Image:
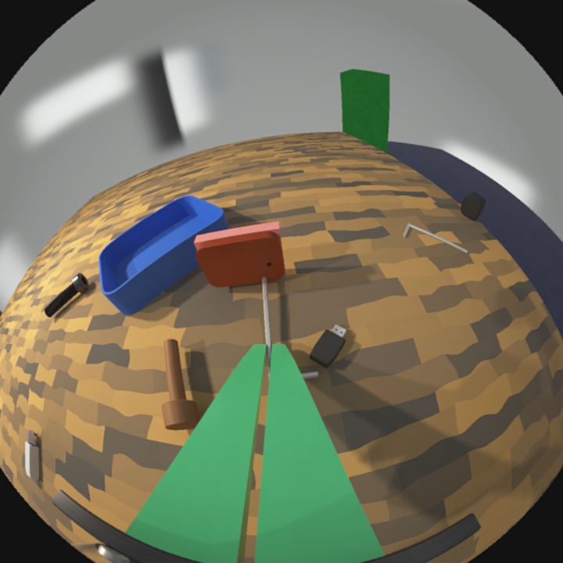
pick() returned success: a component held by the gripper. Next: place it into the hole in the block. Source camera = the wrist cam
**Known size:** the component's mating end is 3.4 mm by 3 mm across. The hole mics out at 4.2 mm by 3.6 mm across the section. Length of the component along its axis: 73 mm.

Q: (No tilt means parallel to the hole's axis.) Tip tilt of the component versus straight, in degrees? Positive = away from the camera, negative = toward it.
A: -2°

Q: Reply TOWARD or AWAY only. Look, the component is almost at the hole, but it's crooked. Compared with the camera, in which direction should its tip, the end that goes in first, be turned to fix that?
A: AWAY

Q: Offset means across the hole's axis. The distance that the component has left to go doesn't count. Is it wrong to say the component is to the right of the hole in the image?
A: Yes

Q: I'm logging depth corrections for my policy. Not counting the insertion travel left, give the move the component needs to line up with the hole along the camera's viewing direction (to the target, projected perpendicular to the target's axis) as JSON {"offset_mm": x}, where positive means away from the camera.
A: {"offset_mm": -13}

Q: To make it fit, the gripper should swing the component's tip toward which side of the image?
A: Right

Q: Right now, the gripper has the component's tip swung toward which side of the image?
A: Left

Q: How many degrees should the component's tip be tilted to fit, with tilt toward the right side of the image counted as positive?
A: 2°
